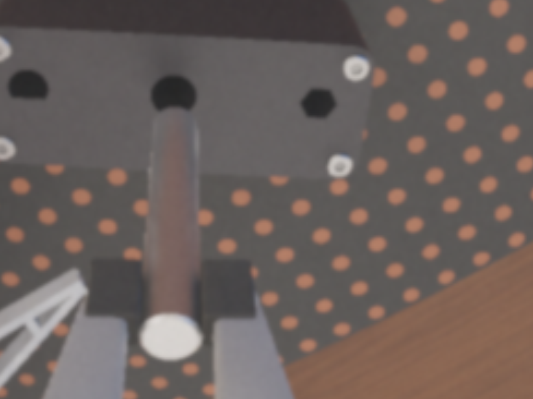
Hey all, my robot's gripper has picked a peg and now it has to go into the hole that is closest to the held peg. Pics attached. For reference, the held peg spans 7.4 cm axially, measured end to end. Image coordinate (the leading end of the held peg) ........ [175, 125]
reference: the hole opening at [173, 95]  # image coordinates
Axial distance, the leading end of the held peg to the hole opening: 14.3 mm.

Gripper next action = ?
Shift the peg 0.5 mm left and 0.7 mm to the near side. Then slide it straight in.
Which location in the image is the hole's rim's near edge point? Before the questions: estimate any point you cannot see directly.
[174, 74]
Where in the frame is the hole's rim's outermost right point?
[197, 96]
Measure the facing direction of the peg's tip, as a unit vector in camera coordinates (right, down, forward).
[0.00, -0.48, 0.88]
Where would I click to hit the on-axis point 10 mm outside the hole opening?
[173, 114]
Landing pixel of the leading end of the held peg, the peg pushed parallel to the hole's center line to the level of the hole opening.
[175, 98]
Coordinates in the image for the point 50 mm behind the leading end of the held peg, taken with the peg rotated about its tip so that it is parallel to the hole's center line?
[172, 252]
